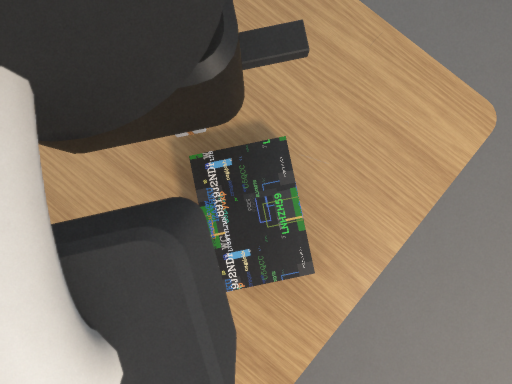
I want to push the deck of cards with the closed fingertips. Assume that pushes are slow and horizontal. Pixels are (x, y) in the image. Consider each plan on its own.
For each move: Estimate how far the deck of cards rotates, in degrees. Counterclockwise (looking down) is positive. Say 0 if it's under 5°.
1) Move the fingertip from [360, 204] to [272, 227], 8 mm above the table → -13
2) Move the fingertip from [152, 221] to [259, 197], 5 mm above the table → -16
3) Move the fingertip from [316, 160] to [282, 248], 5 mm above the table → -21
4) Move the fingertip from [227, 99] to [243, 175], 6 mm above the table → 0
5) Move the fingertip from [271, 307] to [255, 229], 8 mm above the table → 0
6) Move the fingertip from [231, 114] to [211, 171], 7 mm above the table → 12
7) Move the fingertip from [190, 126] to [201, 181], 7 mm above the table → 10
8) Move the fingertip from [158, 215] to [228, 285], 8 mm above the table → 17
